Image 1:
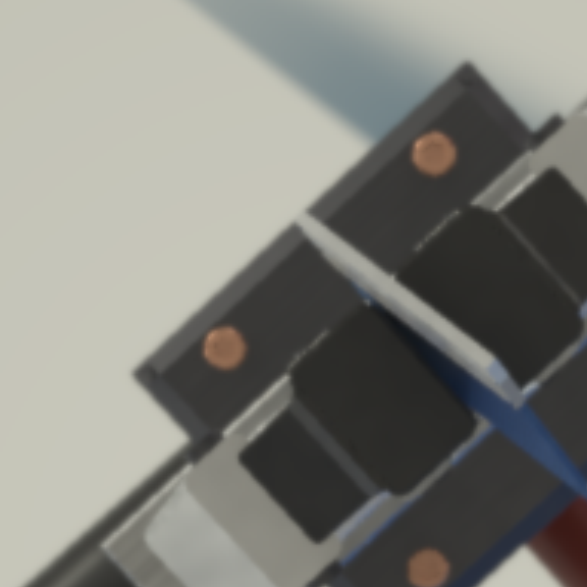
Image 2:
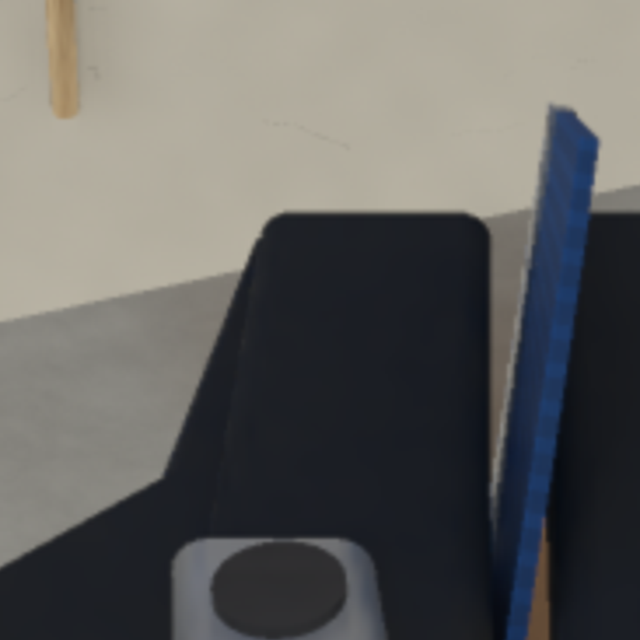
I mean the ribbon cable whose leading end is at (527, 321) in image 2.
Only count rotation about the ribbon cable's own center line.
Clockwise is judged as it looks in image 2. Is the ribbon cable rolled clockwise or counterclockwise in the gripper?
Clockwise
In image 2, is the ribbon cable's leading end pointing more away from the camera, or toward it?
Away
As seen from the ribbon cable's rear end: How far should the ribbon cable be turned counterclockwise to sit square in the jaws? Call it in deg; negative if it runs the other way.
8
